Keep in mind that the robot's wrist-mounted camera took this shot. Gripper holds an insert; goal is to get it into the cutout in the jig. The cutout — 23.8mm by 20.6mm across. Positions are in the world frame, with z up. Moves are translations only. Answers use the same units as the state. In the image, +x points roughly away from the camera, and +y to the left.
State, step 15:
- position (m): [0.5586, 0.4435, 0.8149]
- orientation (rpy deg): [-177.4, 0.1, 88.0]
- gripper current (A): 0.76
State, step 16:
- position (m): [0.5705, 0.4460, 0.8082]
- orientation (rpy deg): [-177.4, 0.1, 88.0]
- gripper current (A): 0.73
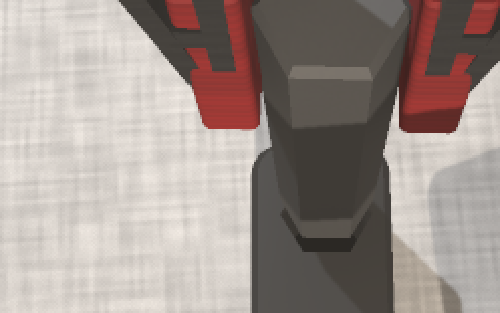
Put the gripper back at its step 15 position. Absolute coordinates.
[0.5586, 0.4435, 0.8149]
